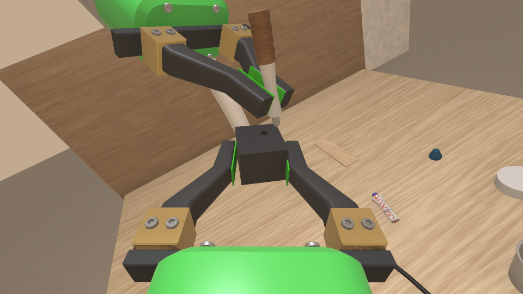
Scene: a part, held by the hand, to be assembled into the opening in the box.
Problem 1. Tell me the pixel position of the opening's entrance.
[264, 133]

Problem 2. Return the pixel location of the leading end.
[276, 125]

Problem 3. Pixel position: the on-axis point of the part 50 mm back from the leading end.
[261, 32]

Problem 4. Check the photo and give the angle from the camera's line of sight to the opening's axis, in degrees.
60°

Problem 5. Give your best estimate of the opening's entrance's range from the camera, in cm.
13.8 cm

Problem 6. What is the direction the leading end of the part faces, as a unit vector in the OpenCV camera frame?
[0.18, 0.80, 0.58]

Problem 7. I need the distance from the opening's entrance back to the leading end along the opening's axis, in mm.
6 mm

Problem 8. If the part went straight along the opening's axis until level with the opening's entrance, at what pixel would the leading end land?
[276, 134]

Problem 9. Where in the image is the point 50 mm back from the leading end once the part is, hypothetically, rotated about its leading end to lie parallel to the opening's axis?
[281, 30]

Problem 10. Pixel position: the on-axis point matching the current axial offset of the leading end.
[264, 123]

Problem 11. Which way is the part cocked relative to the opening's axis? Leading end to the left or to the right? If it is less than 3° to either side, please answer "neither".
right

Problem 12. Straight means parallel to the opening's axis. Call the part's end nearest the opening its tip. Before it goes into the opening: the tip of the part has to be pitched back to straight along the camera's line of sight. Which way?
Toward the lens

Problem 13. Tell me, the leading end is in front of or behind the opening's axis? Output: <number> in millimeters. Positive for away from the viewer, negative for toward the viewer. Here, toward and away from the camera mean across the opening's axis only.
-2

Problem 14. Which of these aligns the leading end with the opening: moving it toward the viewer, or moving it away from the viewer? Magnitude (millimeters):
away, 2 mm

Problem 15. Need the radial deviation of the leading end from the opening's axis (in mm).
8 mm

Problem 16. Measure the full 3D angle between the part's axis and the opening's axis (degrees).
10°
